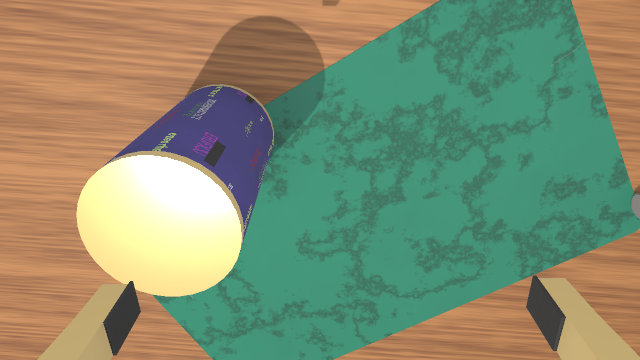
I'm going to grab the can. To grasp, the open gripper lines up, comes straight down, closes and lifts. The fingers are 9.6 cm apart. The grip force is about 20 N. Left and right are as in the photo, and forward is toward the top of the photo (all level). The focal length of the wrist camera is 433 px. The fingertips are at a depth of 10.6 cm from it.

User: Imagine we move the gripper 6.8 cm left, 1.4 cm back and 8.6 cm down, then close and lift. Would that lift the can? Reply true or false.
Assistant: true

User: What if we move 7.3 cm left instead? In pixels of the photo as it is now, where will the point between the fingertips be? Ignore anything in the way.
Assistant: [33, 291]

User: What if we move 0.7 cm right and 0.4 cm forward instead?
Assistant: [361, 281]

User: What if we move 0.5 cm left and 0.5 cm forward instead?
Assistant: [309, 278]
